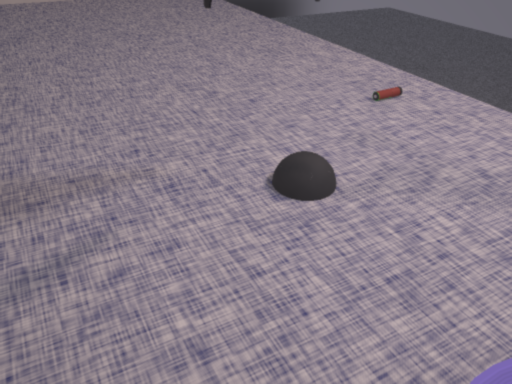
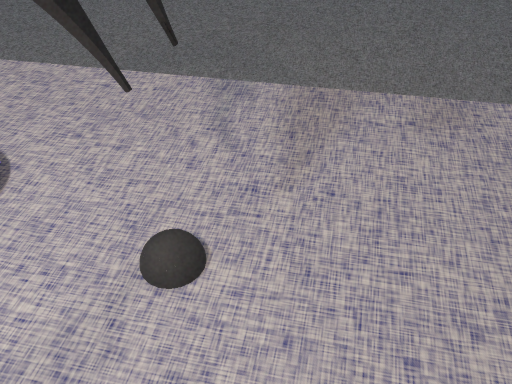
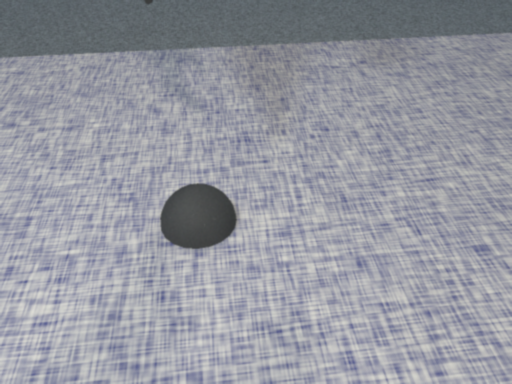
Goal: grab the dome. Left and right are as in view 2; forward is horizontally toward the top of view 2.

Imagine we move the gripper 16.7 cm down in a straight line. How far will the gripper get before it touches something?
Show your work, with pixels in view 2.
Path of the gripper's tip: (154, 66) to (180, 208)
Height above the table: 18.3 cm to 1.5 cm
After 15.7 cm, a finger hits the dome at (161, 231).
Answer: About 15.7 cm
